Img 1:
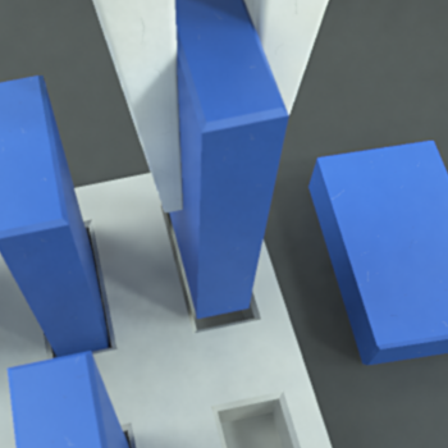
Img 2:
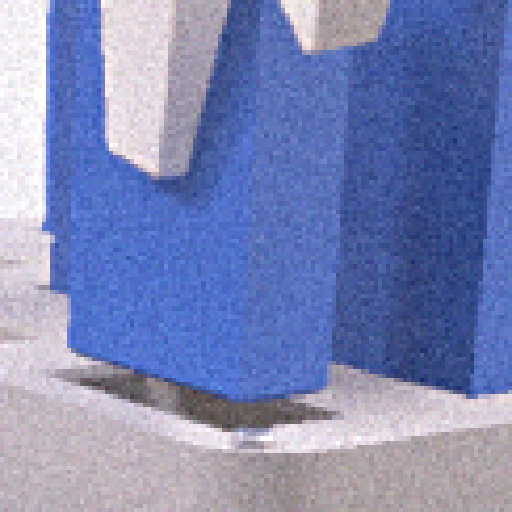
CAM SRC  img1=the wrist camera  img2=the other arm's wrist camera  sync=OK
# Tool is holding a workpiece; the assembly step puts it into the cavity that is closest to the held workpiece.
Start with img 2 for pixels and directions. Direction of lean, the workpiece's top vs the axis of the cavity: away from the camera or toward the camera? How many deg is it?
0°
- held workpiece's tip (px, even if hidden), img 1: (206, 255)
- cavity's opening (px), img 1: (208, 259)
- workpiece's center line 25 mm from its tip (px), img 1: (209, 192)
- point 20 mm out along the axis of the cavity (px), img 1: (211, 212)
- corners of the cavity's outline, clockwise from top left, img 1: (166, 208), (219, 197), (255, 316), (196, 328)
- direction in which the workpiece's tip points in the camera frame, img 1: [0.06, 0.38, 0.93]
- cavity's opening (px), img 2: (185, 393)
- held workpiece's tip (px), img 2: (191, 373)
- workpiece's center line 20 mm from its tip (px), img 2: (199, 206)
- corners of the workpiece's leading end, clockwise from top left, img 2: (76, 355), (148, 347), (316, 394), (240, 403)
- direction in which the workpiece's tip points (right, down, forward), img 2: [0.00, 0.95, 0.32]
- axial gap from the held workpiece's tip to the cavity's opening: 2.3 mm
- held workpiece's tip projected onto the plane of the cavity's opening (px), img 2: (190, 392)
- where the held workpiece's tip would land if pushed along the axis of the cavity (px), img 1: (205, 260)
